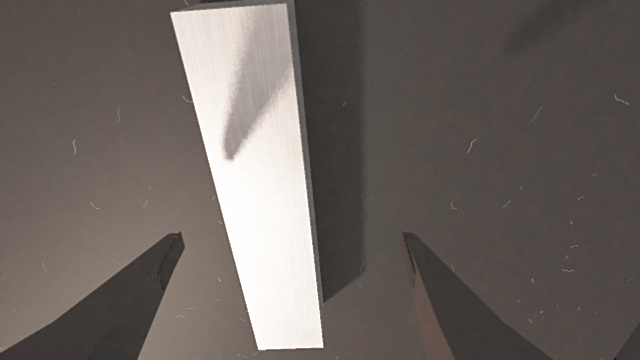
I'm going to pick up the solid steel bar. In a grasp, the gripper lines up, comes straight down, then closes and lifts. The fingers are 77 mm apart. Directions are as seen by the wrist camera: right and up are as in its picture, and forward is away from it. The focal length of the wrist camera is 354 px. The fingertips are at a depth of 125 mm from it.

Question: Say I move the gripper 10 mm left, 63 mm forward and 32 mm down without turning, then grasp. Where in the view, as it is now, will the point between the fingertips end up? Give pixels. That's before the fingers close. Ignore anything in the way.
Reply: [281, 279]

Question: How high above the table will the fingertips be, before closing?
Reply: 12 mm

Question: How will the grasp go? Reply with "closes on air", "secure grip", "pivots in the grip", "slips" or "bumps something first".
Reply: pivots in the grip
